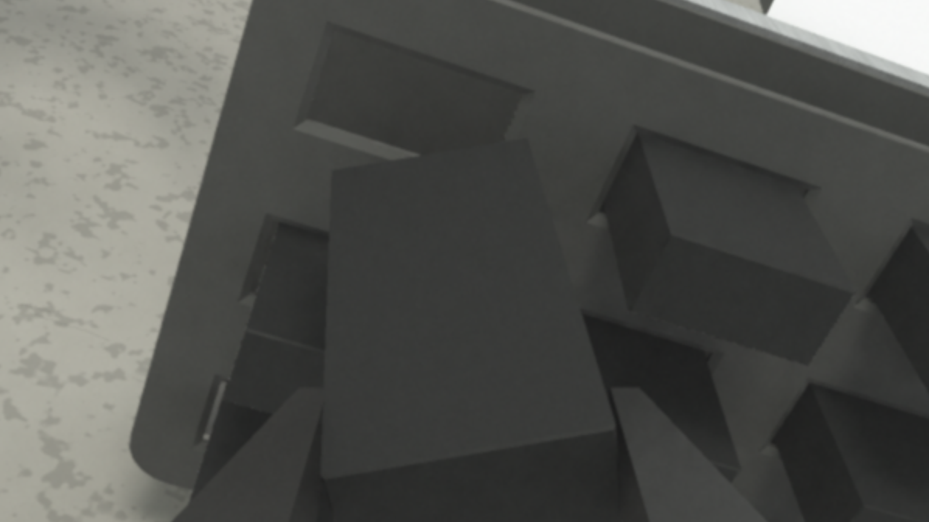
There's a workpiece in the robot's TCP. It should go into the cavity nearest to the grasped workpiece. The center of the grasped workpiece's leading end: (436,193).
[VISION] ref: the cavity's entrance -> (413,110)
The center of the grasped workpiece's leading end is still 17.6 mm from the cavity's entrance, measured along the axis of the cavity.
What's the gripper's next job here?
Tilt the workpiece's back end 6 degrees left, pivoting on its tip. Twist it 28 degrees clockwise, as seen from its back end. Move the workpiece 6.1 mm left and 9.5 mm closer to the camera. Then slide it straight in.

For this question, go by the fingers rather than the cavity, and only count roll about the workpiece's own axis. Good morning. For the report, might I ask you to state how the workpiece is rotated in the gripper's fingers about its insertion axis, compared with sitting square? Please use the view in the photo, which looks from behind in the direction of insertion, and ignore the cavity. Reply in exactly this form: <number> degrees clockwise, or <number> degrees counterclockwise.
8 degrees counterclockwise

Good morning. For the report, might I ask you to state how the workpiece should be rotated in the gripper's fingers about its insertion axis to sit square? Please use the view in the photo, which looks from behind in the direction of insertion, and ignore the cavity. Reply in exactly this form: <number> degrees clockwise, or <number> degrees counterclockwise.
8 degrees clockwise

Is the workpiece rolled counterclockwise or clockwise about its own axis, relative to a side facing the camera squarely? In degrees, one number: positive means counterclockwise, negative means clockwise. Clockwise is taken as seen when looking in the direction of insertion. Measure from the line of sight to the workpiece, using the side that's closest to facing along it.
2
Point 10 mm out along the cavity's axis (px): (411,131)
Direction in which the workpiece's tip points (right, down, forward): [-0.10, -0.49, 0.87]
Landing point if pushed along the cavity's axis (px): (439,153)
